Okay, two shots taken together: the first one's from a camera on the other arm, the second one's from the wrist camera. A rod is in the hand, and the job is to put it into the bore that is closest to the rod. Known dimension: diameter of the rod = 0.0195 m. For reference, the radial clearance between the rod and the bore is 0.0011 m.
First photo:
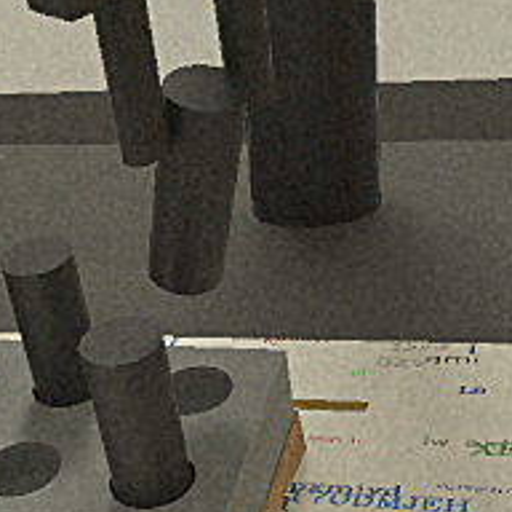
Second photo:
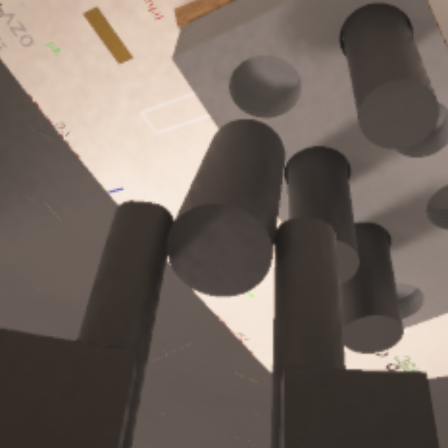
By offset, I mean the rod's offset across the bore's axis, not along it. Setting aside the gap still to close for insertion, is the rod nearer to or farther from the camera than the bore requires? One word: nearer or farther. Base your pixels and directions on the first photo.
farther
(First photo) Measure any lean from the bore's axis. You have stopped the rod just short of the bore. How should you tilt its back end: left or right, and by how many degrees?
Left, 13°
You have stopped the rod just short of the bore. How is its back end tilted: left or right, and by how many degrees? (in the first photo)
Right, 13°
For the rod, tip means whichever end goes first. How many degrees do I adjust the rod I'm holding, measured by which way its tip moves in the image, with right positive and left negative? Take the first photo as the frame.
13°
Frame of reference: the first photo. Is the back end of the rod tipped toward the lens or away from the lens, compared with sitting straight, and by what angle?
Toward the lens, 11°
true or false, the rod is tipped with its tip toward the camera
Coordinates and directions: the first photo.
false
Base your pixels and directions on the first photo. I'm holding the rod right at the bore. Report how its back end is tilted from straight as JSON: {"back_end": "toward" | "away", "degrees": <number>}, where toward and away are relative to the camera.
{"back_end": "toward", "degrees": 11}
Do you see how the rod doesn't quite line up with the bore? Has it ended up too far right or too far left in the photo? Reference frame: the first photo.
It's ended up too far right.
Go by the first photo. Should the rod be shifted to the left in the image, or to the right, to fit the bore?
It should be shifted to the left.
